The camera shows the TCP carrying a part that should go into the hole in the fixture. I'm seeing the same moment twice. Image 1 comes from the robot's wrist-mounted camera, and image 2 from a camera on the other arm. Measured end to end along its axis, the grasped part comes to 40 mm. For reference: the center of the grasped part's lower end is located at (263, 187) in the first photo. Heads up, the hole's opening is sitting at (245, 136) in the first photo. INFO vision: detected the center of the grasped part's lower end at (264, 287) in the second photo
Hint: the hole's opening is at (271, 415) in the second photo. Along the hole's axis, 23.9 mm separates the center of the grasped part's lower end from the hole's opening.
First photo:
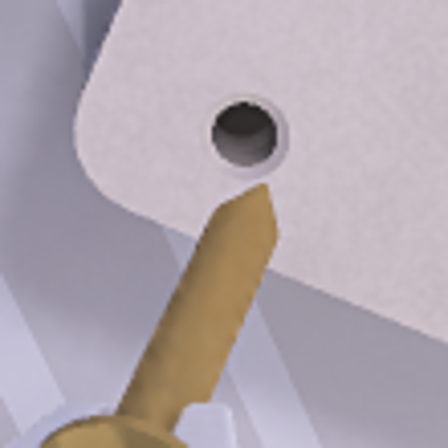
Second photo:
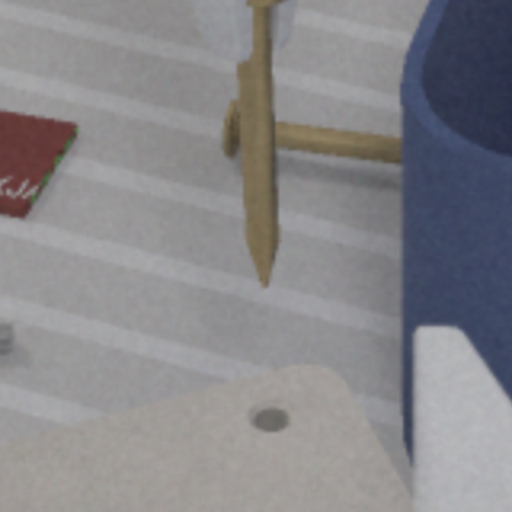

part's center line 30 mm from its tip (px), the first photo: (159, 414)
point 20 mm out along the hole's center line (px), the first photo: (250, 190)
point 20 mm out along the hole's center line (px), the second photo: (265, 304)
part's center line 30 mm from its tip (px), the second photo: (254, 63)
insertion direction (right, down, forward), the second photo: [0.00, 0.72, 0.70]
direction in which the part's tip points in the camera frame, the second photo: [0.02, 0.90, 0.44]
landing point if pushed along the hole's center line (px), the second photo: (272, 421)
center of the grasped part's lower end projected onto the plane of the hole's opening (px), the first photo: (255, 124)
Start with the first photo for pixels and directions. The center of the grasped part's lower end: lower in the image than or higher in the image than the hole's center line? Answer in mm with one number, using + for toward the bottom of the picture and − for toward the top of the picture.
-0.9
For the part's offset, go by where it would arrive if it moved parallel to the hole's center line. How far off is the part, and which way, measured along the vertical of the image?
0.9 mm toward the top
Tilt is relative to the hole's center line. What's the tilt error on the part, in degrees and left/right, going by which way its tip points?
13° right
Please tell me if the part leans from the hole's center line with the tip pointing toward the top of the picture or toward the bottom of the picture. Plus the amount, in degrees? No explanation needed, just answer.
up, 13°
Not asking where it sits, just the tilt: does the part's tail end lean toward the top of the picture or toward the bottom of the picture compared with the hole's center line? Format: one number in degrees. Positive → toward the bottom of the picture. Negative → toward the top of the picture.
13
